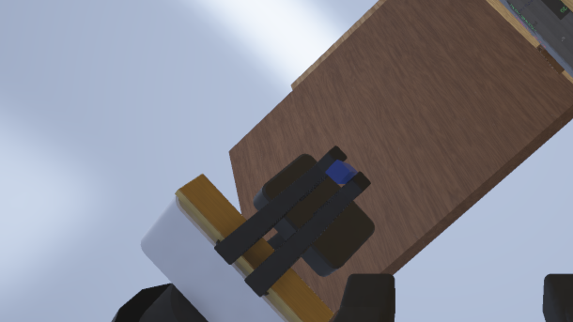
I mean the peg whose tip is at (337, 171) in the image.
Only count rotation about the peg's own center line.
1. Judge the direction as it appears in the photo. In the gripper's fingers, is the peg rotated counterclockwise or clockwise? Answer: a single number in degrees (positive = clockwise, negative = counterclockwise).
-4

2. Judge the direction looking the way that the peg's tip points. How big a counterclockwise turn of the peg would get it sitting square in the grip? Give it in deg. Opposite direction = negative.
+4

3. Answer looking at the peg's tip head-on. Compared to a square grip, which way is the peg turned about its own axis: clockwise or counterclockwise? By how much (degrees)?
counterclockwise, 4°
